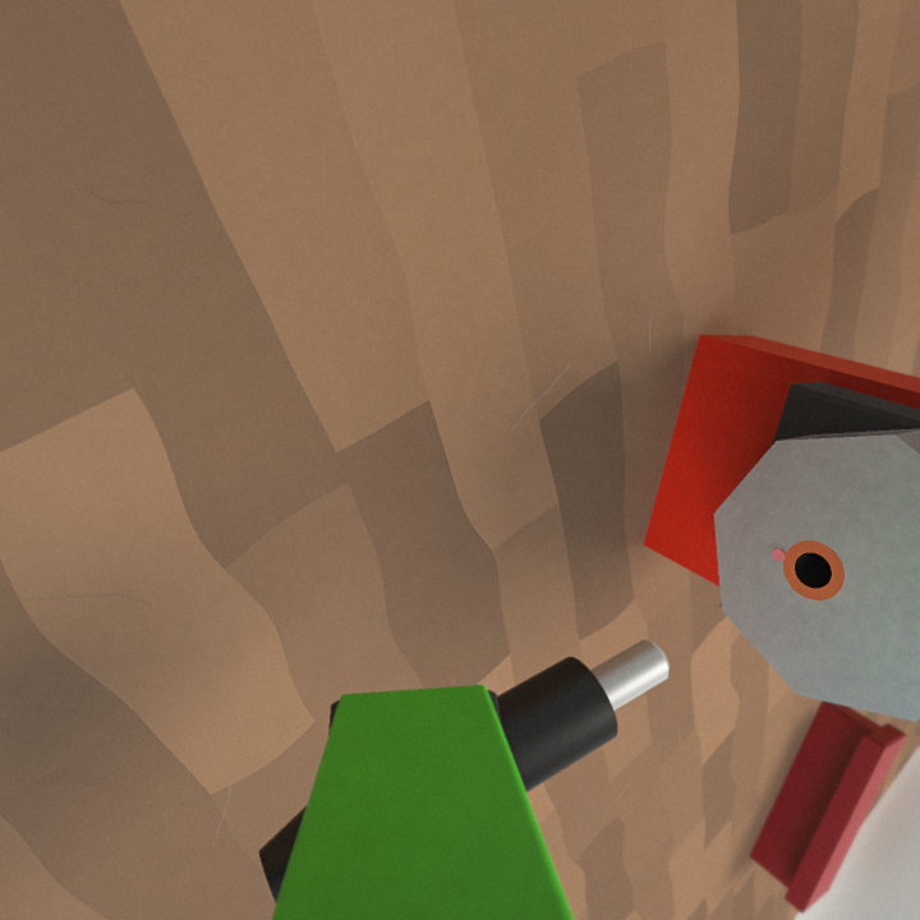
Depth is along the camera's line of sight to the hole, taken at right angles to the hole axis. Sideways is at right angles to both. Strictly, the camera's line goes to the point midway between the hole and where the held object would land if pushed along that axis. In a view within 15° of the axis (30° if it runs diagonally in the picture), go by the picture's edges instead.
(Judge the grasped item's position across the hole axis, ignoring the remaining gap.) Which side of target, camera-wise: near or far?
Far.
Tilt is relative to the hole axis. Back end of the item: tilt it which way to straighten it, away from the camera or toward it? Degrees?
Toward the camera, 23°
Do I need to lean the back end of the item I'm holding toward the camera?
Yes.
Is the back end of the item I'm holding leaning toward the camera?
No.
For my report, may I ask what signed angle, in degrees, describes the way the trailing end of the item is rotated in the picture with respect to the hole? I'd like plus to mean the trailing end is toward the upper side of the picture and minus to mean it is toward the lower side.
-5°
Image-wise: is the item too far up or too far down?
Too far down
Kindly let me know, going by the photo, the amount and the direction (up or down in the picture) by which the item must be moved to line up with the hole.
Up, 2 mm
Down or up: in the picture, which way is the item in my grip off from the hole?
down
